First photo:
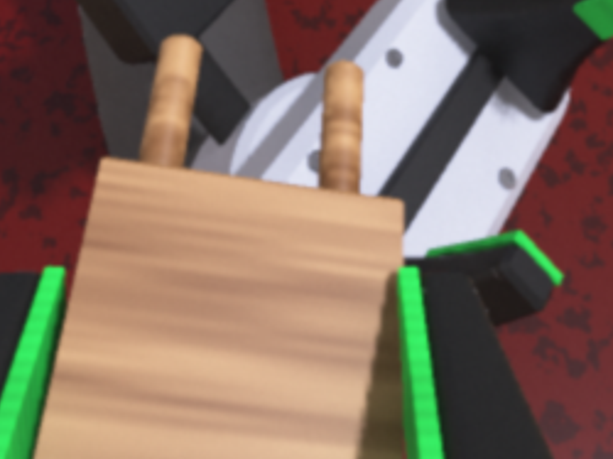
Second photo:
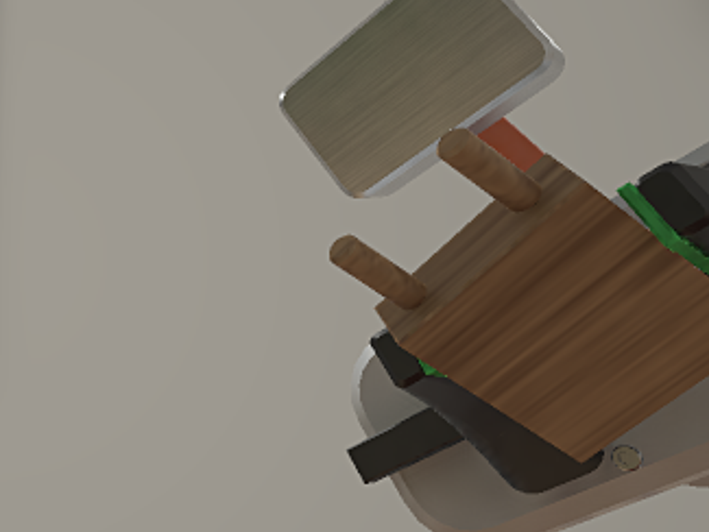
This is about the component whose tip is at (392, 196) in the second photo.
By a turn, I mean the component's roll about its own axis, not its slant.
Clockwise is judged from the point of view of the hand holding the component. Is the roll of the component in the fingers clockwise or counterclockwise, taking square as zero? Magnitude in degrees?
Clockwise, 11°
